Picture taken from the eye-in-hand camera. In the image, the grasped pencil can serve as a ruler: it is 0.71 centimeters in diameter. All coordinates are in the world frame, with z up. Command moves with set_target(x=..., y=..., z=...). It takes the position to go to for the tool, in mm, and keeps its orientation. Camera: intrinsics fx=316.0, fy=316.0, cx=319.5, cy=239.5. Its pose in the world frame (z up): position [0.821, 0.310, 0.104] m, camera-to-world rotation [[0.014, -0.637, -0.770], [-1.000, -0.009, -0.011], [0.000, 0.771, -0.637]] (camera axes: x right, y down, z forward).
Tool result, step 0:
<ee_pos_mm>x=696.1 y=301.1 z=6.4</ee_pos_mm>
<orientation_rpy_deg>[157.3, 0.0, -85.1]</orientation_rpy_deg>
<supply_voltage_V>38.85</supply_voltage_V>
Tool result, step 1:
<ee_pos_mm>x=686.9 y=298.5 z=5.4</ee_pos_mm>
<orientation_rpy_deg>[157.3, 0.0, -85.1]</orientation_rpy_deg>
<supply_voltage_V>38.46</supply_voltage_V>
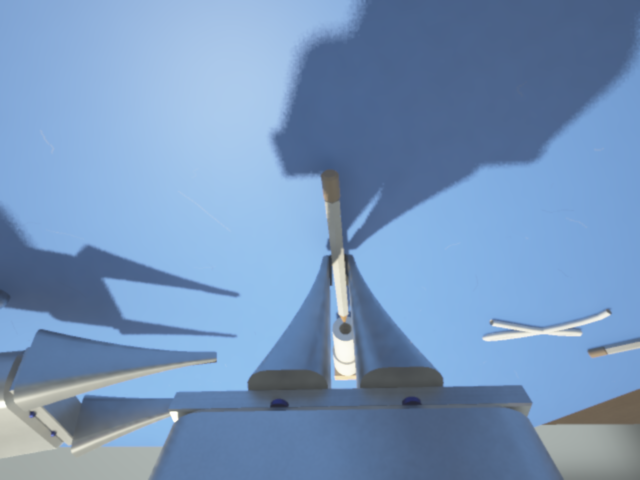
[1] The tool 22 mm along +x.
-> set_target(x=708.9, y=298.5, z=5.4)
